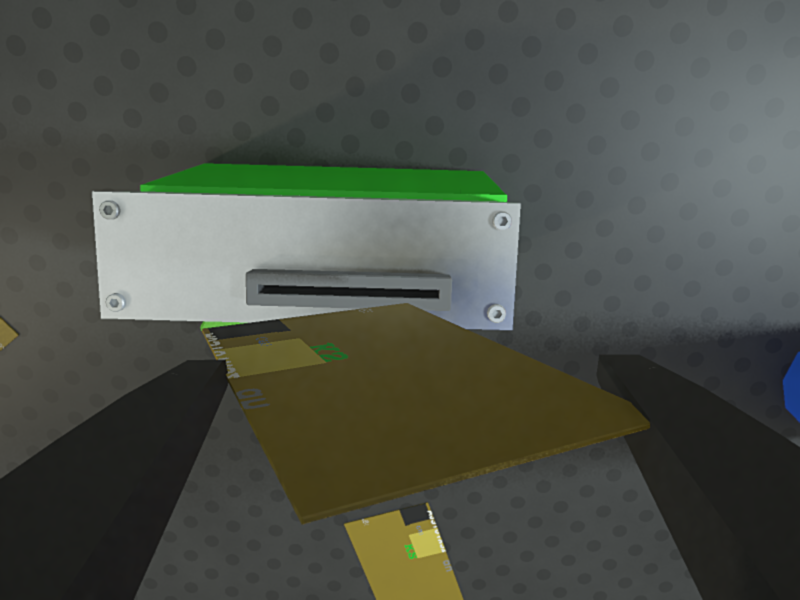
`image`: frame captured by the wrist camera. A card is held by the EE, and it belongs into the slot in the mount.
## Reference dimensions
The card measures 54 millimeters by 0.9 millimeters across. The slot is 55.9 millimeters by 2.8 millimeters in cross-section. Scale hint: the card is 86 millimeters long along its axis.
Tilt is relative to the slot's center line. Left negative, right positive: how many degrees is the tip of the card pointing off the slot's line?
-26°

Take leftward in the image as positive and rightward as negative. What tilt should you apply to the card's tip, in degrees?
-26°

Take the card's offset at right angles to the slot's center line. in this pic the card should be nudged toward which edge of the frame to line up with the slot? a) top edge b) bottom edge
a

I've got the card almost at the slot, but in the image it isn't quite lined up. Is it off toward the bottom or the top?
bottom

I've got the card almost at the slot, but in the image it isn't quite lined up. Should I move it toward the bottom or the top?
top

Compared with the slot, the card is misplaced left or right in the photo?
Left

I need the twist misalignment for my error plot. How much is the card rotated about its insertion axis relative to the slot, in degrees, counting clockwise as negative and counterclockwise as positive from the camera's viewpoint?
3°
